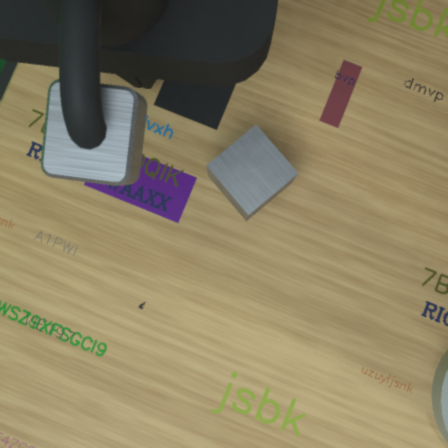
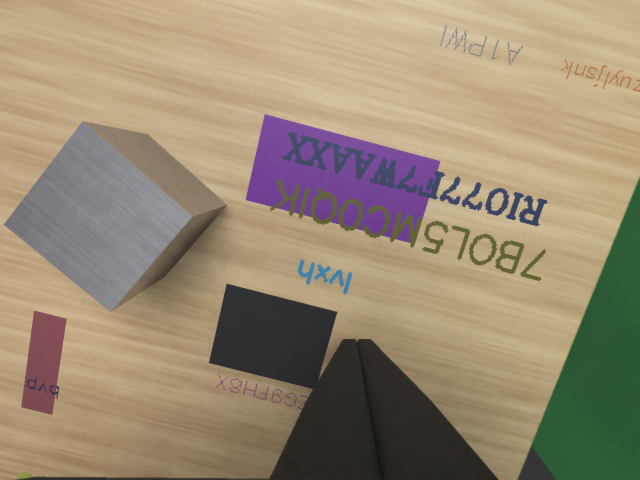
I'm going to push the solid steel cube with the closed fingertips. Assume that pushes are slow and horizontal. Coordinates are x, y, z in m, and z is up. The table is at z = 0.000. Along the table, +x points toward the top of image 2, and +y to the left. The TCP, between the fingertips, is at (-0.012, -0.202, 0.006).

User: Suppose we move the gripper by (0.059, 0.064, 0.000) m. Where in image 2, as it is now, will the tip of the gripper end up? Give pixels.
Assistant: (174, 196)

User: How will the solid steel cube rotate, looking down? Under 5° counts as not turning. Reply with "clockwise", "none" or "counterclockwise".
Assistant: counterclockwise
